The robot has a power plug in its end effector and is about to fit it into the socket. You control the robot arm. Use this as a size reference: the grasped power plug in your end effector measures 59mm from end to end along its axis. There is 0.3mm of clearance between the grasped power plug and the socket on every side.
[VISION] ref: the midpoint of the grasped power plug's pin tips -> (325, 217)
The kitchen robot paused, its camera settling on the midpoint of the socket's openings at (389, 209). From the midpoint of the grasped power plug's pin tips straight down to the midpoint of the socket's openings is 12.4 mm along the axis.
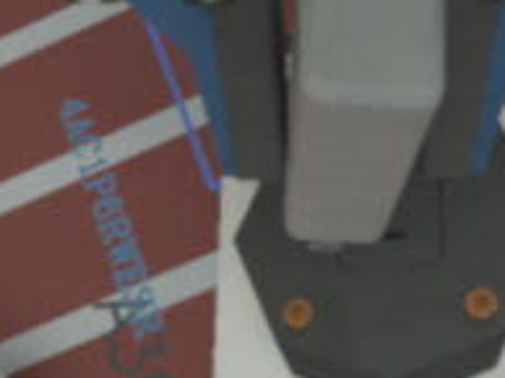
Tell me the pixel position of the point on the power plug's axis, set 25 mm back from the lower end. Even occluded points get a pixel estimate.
(340, 151)
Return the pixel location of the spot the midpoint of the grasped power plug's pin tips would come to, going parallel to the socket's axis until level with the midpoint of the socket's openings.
(333, 249)
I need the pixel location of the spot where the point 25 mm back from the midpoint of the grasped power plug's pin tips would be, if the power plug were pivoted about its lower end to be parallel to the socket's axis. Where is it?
(306, 134)
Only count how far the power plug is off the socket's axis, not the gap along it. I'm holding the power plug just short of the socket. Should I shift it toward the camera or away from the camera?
I should shift it away from the camera.
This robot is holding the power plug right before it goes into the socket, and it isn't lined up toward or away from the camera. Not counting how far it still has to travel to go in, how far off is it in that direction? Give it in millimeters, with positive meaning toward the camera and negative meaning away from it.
+7.1 mm
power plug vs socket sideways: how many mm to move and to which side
13.7 mm, right
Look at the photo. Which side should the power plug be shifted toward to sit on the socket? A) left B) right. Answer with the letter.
B
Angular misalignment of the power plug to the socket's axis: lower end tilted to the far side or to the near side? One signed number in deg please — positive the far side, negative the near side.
9
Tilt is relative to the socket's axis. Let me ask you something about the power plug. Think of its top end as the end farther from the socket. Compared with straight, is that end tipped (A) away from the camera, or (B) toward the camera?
B
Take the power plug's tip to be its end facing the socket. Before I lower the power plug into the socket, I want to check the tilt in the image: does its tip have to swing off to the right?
Yes
